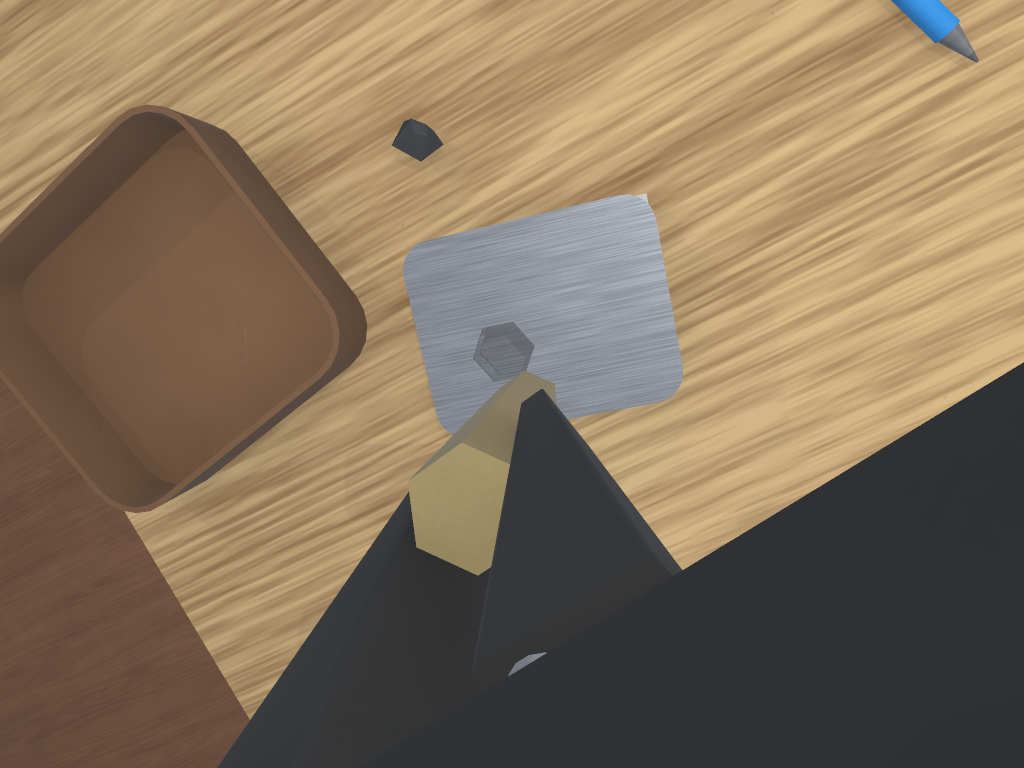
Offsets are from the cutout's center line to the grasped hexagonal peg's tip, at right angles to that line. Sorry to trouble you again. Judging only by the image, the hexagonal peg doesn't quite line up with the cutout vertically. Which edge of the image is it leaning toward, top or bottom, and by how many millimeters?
Bottom, 11.3 mm

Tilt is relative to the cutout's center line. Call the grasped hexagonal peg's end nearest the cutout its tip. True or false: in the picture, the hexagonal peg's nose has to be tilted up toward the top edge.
True

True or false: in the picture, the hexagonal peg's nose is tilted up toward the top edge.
False

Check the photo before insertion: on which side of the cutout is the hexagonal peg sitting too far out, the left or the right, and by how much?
The right, 12.2 mm

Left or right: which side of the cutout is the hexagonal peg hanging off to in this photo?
right

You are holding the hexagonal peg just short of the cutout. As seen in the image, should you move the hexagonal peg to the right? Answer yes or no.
No
